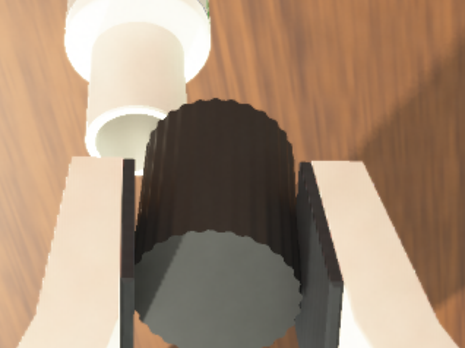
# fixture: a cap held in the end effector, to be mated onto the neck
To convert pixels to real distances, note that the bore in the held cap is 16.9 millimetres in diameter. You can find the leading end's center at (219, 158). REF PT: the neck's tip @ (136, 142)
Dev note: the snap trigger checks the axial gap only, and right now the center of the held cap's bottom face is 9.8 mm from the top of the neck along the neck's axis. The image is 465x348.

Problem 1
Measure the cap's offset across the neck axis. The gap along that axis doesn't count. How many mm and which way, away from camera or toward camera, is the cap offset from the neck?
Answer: 7.7 mm toward the camera.
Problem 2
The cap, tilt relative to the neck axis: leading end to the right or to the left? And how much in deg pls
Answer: 5° right
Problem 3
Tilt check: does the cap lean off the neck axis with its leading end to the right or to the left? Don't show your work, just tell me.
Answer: right
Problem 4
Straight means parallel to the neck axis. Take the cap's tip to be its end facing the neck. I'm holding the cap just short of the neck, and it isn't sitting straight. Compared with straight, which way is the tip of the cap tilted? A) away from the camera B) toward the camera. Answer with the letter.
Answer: A
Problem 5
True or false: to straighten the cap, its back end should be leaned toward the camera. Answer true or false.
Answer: false
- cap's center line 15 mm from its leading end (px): (216, 235)
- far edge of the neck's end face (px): (138, 176)
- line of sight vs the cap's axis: 41°
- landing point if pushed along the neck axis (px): (215, 106)
